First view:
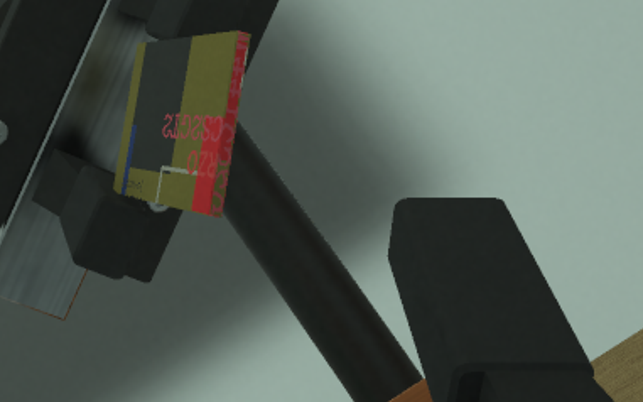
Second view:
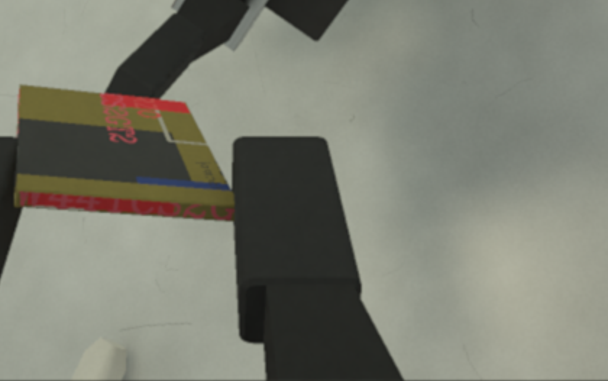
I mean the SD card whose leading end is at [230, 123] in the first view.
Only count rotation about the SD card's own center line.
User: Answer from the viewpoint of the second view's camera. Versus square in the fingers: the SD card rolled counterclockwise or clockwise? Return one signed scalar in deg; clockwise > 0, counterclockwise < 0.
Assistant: 11
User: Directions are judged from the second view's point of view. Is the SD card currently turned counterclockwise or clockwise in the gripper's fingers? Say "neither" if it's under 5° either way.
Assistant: clockwise
